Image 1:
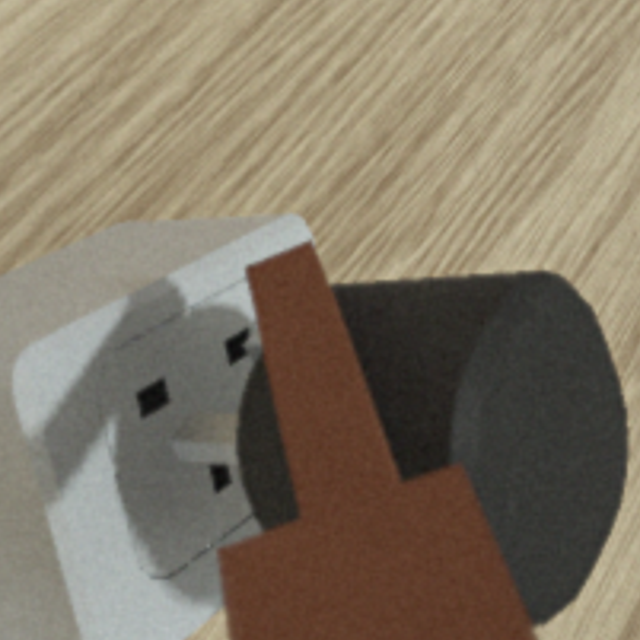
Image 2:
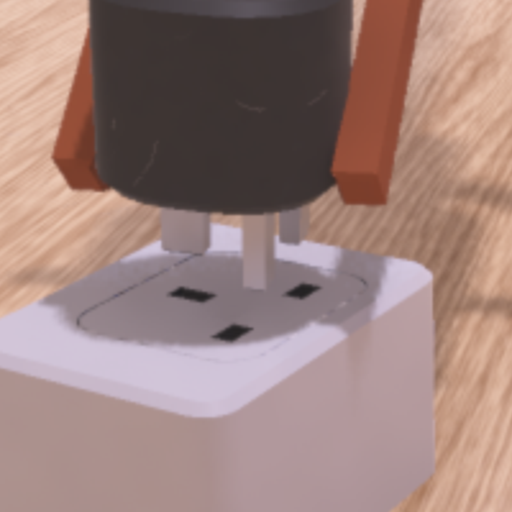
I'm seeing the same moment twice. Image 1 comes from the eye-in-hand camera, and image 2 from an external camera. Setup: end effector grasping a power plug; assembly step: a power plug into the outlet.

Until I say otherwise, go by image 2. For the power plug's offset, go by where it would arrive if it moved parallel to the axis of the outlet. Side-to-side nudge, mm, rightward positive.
-0.8 mm
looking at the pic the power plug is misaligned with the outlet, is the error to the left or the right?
to the right
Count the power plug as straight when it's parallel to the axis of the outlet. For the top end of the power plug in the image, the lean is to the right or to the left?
right
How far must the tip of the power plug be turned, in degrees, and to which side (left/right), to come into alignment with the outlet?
3 degrees, right
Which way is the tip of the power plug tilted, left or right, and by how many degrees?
Left, 3 degrees
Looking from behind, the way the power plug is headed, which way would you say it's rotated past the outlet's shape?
Counterclockwise.
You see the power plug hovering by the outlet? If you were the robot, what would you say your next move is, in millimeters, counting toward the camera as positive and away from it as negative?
+1.1 mm
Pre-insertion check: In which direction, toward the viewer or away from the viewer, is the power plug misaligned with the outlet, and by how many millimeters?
Away from the viewer, 1.1 mm
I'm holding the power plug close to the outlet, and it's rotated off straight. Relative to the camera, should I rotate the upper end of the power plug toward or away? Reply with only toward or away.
away
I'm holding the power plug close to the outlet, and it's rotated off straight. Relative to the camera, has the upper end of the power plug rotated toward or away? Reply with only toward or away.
toward
